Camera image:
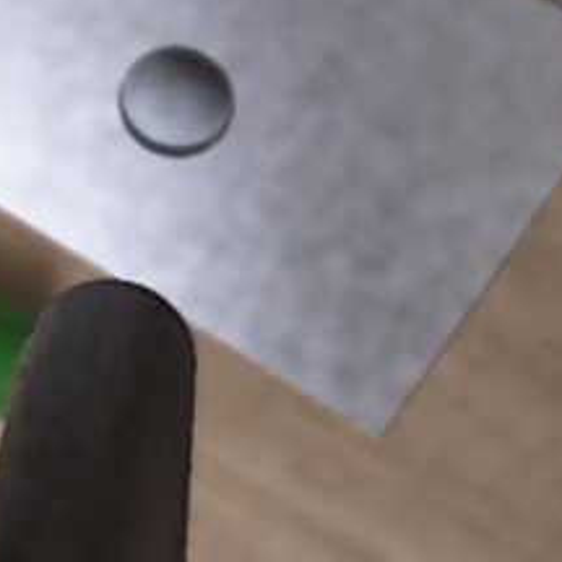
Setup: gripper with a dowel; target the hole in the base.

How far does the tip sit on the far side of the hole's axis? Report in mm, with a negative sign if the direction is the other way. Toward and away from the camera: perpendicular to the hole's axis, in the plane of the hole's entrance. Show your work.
Tip at (113, 351), hole at (176, 102)
Gap along the axis ≈ 52.1 mm
Pushed straight in, it lands at (157, 131)
Its miss has a component of 32.0 px away from the camera
Scale that way ≈ 10.34 px/mm
Offset = 32.0 / 10.34 = 3.1 mm
=> 3.1
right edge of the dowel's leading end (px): (179, 365)
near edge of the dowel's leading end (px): (125, 289)
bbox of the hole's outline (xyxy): [118, 46, 234, 158]
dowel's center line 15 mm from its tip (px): (93, 463)
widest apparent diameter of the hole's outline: 117 px
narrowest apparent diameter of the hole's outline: 111 px
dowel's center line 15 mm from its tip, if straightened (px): (91, 462)
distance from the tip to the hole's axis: 3.3 mm
